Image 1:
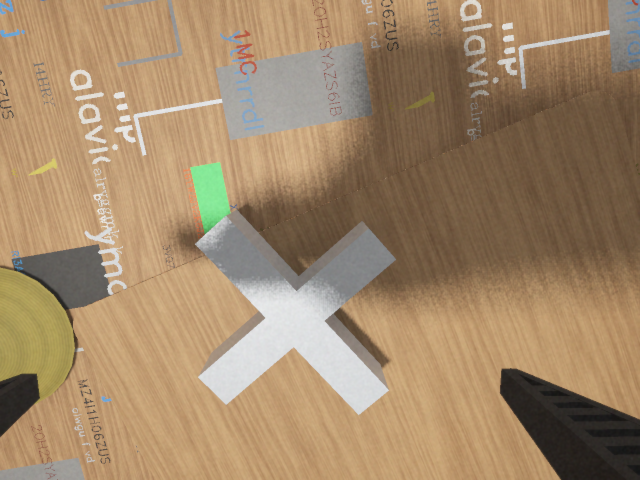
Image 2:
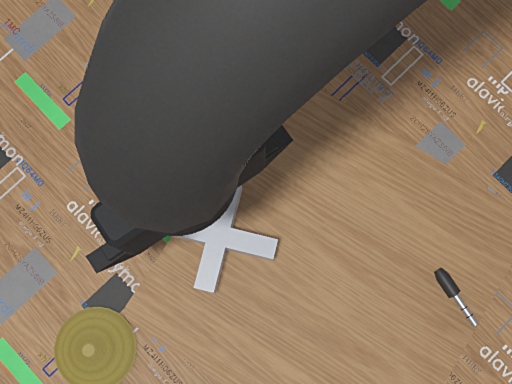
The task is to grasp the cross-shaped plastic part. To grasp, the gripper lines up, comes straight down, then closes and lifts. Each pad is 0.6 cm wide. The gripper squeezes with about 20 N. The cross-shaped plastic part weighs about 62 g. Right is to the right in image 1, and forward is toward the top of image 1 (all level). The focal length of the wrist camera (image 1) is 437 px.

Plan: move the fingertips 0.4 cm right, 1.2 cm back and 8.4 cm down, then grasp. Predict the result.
It's held firmly, and lifts cleanly.

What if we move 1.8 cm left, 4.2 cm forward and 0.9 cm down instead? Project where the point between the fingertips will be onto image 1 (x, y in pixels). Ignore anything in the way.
(190, 193)

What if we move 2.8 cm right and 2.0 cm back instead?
(394, 464)

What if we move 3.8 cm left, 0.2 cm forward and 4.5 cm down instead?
(168, 308)

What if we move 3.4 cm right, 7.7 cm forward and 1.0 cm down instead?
(426, 29)

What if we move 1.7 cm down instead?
(277, 352)

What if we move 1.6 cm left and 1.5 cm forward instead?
(194, 320)
